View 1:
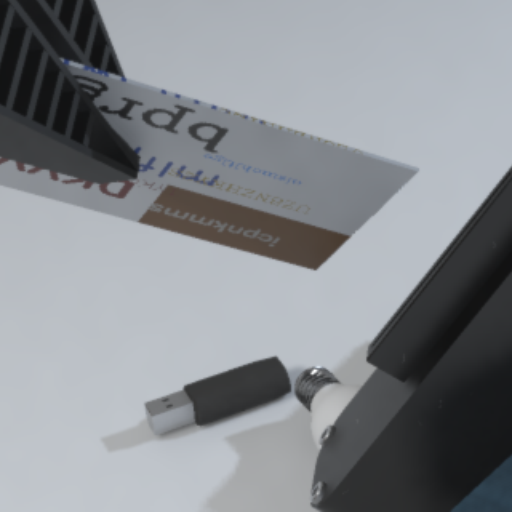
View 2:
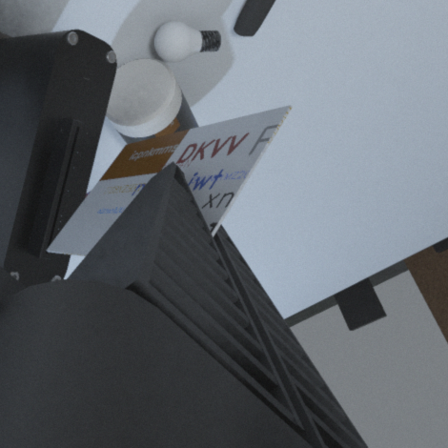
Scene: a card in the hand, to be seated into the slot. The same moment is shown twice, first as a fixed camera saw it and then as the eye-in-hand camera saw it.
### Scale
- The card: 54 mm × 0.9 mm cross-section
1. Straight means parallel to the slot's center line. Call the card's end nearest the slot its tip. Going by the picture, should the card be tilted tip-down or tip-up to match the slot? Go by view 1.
tip-down
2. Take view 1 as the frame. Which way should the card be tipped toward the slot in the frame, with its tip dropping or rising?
dropping
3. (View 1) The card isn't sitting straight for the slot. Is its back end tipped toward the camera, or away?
Toward
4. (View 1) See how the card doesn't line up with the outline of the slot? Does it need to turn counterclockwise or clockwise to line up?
counterclockwise
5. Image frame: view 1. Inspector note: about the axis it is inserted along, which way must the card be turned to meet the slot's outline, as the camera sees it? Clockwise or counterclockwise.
counterclockwise
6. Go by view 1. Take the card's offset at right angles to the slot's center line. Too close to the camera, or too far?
Too close.
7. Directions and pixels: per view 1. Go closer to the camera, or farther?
Farther.
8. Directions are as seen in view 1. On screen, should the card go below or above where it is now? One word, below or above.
above
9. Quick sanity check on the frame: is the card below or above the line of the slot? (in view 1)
Below
